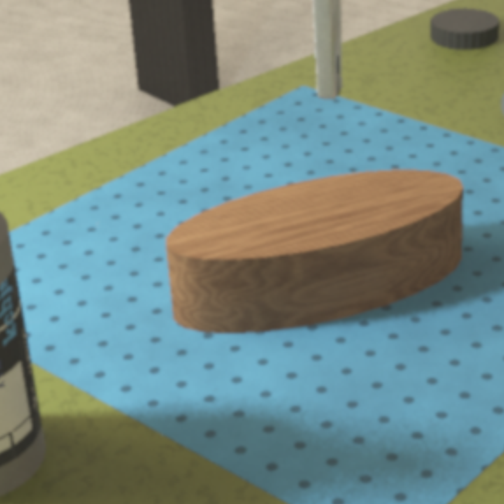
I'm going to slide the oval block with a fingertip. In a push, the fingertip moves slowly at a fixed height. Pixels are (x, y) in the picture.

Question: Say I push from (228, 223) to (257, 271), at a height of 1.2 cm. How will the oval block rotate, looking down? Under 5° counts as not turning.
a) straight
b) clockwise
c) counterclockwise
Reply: c
